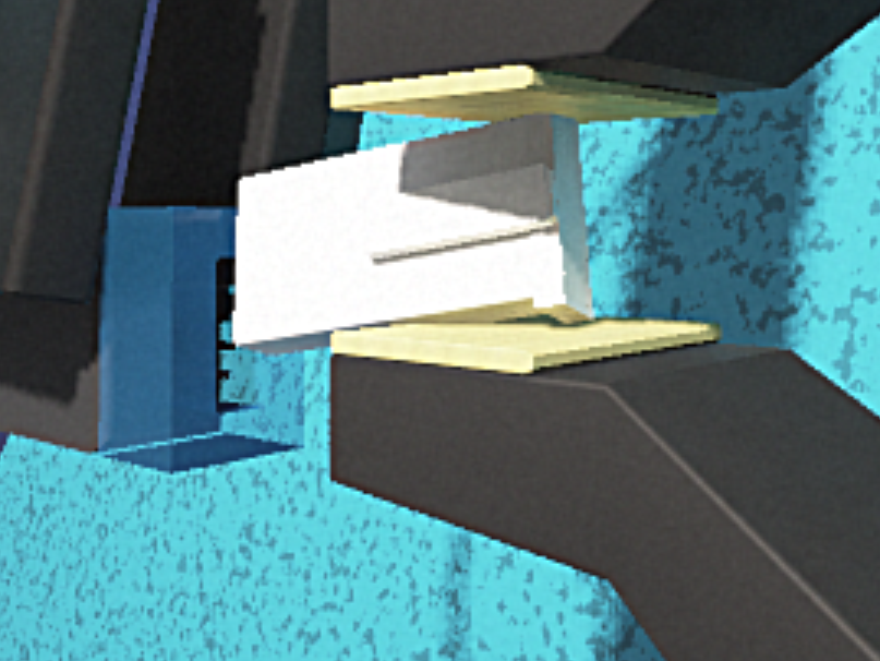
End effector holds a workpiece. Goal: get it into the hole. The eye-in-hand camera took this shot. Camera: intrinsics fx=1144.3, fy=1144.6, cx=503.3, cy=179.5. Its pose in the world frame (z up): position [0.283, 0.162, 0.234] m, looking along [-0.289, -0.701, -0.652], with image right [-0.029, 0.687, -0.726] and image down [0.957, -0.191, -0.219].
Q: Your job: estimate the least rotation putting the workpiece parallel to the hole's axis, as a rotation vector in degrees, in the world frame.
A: [15, -4, -13]
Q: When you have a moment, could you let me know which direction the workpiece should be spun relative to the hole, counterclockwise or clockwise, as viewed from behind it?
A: Counterclockwise
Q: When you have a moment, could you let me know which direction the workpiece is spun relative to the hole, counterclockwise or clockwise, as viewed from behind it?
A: Clockwise
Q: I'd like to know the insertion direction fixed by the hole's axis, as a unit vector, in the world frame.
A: [-0.14, -0.98, 0.12]
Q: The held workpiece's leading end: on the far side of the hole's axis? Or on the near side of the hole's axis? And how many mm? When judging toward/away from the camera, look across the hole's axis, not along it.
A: 7.9 mm to the near side
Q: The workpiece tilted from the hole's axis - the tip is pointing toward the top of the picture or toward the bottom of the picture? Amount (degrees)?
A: 12 deg down
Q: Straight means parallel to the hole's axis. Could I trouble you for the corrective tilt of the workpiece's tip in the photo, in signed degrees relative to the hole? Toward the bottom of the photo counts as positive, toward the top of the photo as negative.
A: -12°
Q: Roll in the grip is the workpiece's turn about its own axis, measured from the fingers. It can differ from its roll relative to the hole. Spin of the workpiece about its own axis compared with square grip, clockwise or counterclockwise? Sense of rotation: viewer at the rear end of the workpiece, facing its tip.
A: clockwise
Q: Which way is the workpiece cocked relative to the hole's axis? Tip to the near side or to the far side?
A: near side
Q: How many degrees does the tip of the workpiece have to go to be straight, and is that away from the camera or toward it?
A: 17°, away from the camera
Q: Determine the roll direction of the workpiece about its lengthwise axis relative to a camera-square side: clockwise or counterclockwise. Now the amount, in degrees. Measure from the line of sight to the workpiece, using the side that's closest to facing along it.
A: 20 deg clockwise
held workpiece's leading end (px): (254,267)
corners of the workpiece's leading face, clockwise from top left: (236,178), (274,196), (271,357), (230,345)
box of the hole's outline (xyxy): [215, 255, 267, 414]
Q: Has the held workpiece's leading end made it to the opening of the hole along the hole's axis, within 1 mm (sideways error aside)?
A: no
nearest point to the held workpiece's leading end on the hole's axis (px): (326,341)
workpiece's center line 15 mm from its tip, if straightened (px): (390,272)
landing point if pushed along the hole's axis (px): (170,264)
